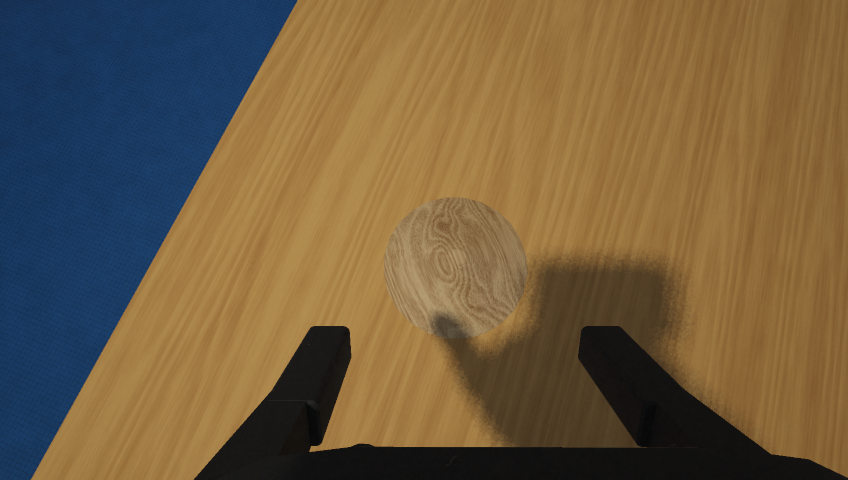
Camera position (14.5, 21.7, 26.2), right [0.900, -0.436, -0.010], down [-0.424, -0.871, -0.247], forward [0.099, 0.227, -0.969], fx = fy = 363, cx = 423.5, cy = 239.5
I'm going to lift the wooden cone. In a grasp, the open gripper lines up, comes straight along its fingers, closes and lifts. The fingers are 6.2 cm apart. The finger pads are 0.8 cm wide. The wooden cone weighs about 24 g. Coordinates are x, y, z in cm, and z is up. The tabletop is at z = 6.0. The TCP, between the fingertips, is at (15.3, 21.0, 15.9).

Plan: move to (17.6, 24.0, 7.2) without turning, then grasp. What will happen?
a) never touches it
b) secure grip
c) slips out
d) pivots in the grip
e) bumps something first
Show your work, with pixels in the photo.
Open fingertips: (402, 266) and (519, 266)
Their height above the table: 1.2 cm
Way in: clear.
The fingers overlap it by 0.8 cm from their tips.
They meet a corner or a slope.
That's too steep for friction to hold.
Answer: c

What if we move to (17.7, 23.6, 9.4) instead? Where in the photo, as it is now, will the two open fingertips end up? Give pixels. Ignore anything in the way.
(404, 264) and (536, 264)

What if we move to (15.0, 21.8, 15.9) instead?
(330, 319) and (554, 319)

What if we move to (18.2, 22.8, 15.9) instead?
(418, 242) and (631, 241)

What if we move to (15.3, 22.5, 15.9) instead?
(329, 292) and (549, 291)
